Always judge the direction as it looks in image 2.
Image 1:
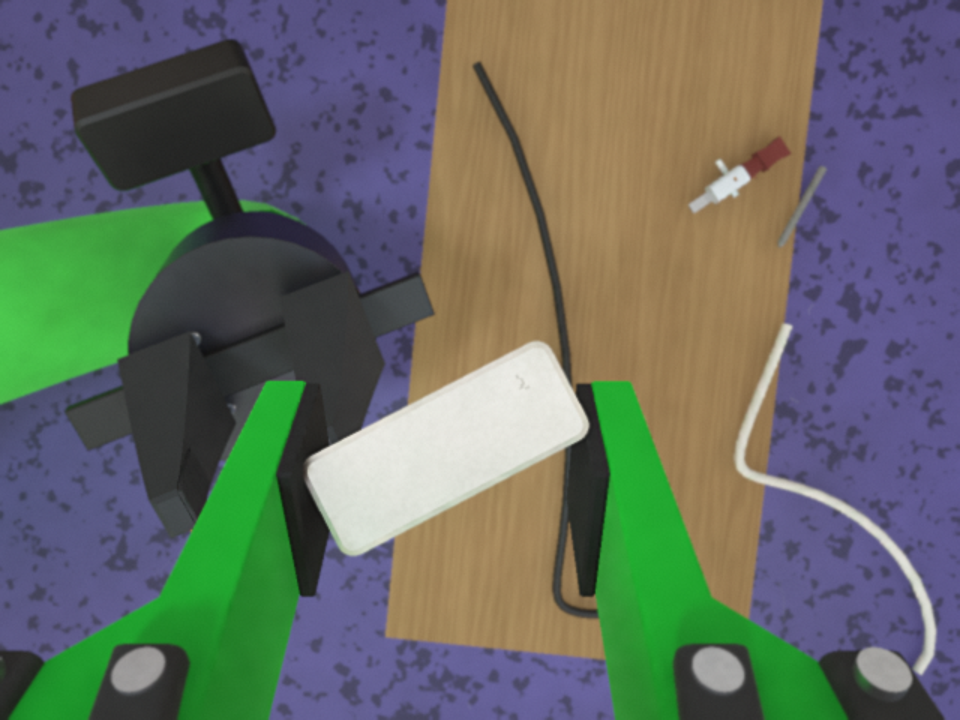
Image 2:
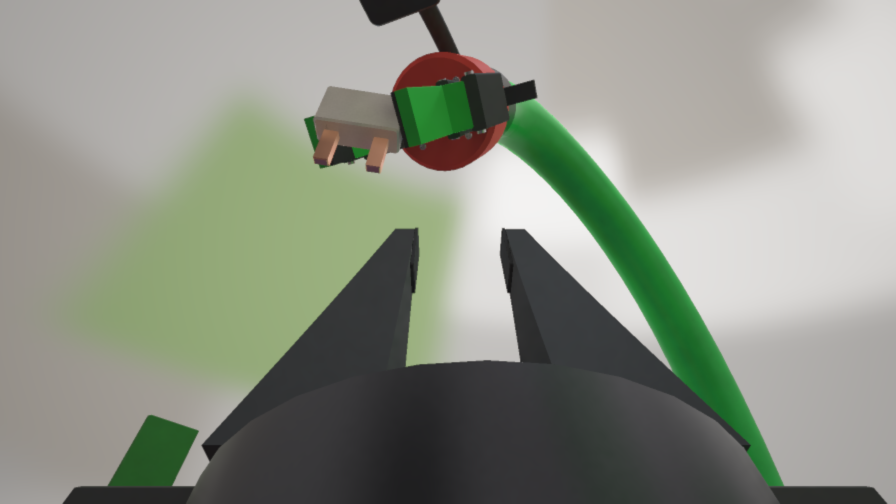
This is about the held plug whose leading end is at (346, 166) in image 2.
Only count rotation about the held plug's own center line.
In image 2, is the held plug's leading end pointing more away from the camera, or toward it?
Toward
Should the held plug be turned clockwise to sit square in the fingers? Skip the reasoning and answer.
No
